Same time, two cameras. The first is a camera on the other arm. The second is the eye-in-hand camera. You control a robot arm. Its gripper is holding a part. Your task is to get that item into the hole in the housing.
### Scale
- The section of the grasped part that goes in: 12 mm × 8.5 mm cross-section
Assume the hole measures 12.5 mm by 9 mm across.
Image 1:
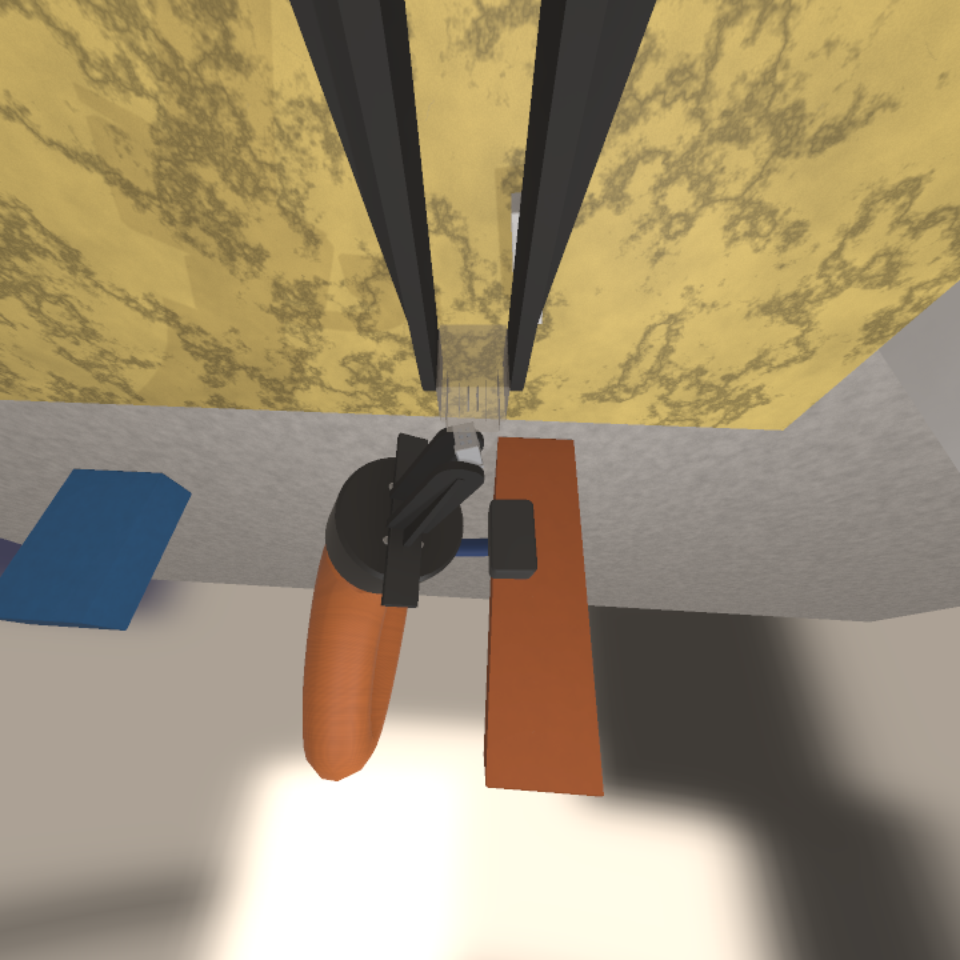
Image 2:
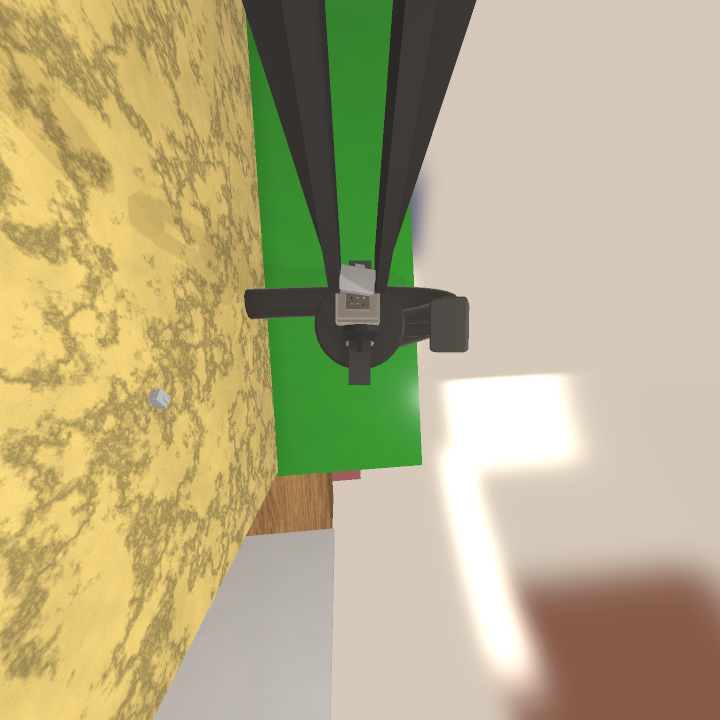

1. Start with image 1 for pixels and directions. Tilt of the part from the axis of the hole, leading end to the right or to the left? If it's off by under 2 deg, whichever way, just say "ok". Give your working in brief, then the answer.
Leading end at [464, 435]
10 mm back along its center line: [468, 448]
If it were straight, that would be at [465, 449]
The difference has a component of 3.5 px to the right
At about 2.41 px/mm, that's 3.5 / 2.41 = 1.5 mm
Its rear end leans asin(1.5 / 10) = 9° that way, so its leading end points to the left
Answer: left

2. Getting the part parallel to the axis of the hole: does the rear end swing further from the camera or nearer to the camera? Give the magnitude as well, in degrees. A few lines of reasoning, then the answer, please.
Leading end at [464, 435]
10 mm back along its center line: [468, 448]
If it were straight, that would be at [465, 449]
The difference has a component of 0.1 px further from the camera
At about 2.09 px/mm, that's 0.1 / 2.09 = 0.0 mm
Its rear end leans asin(0.0 / 10) = 0° that way
Answer: 0 deg

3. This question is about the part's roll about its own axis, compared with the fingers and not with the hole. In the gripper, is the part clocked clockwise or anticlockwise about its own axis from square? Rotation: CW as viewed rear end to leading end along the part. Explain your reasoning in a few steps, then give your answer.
Across its leading end, its midline runs from [454, 438] to [475, 433]
Square in the fingers, that would run from [454, 436] to [475, 435]
So it's rolled about 9° clockwise
Answer: clockwise

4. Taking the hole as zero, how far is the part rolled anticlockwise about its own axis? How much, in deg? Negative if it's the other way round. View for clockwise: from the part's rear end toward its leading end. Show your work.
Across its leading end, its midline runs from [454, 438] to [475, 433]
Matched to the hole, that would run from [454, 436] to [475, 435]
So it's rolled about 9° clockwise
Answer: -9

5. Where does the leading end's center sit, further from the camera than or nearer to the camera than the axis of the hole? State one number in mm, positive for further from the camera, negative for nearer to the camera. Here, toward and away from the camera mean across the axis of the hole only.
0.2
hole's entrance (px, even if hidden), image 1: [472, 406]
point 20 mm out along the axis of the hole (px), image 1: [472, 437]
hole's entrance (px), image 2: [357, 300]
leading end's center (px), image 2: [357, 284]
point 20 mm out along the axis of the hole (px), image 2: [357, 290]
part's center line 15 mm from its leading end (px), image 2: [357, 279]
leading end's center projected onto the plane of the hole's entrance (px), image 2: [357, 293]
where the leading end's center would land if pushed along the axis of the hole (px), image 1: [463, 406]
